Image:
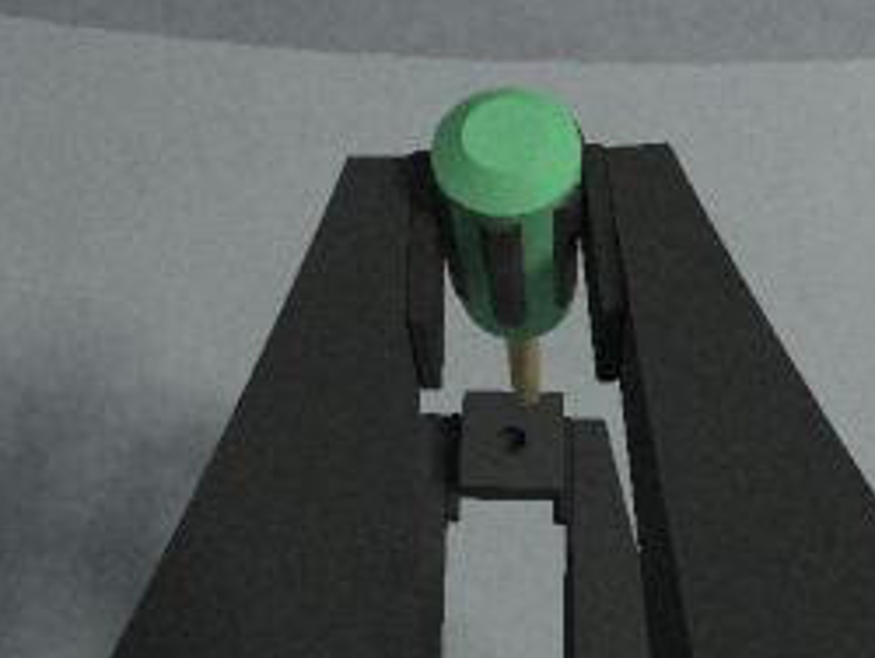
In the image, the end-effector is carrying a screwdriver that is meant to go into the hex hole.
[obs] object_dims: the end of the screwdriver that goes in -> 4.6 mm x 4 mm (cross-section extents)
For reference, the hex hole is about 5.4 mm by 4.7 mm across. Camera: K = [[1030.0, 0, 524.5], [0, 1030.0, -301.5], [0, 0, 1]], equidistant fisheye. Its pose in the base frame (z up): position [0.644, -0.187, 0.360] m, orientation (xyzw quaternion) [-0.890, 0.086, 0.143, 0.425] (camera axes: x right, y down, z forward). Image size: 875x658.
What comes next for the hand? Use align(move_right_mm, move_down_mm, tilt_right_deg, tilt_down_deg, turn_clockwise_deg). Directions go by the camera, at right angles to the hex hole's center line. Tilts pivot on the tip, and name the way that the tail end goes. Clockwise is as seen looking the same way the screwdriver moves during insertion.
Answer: align(-1.4, 3.9, 4, 3, -12)
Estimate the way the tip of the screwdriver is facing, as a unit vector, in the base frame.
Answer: [-0.31, -0.05, -0.95]
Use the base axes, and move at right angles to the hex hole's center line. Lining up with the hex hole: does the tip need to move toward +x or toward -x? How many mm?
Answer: 1.4 mm -x
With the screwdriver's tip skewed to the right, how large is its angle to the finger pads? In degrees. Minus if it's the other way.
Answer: 0.9
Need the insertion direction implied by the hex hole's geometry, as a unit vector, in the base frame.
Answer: [-0.37, 0.01, -0.93]
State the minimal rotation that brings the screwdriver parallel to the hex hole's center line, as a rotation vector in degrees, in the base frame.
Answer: [3, 4, -1]
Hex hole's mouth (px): (512, 439)
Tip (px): (527, 392)
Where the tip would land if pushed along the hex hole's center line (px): (520, 419)
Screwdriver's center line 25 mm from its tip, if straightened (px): (536, 356)
